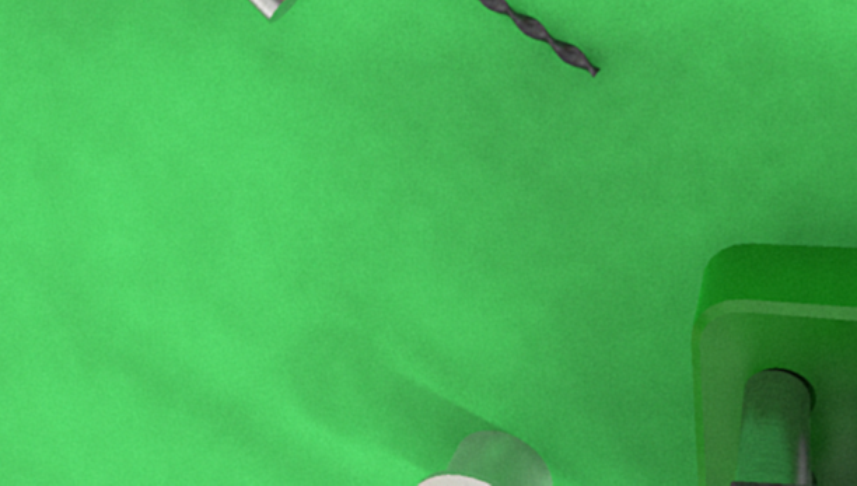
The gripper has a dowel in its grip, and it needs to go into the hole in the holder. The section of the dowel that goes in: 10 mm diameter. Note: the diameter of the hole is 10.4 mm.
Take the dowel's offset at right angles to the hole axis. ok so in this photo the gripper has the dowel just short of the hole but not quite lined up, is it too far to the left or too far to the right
too far to the left
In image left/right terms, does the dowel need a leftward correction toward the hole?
No
